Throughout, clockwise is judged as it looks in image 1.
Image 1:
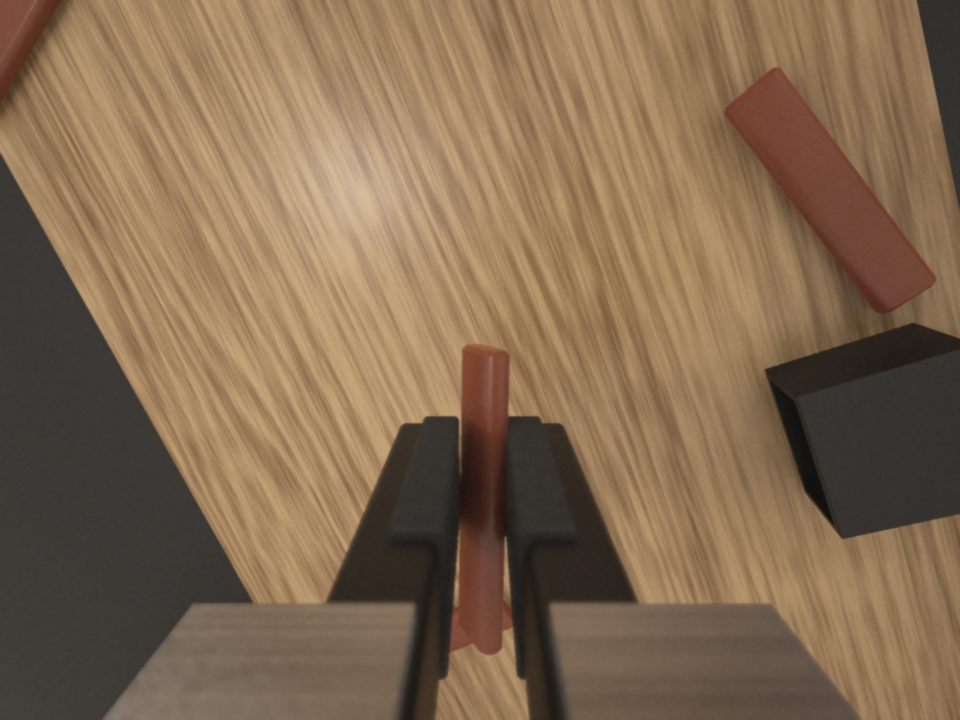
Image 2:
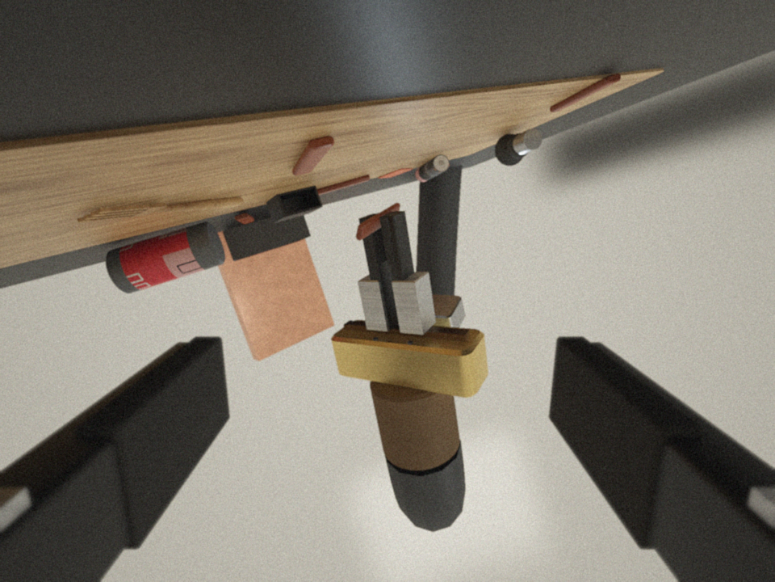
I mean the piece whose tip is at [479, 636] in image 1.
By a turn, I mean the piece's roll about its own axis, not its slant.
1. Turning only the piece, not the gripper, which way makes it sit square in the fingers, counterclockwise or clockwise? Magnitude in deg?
Clockwise, 29 degrees
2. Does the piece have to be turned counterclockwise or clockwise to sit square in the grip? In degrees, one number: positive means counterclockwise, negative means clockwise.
-29
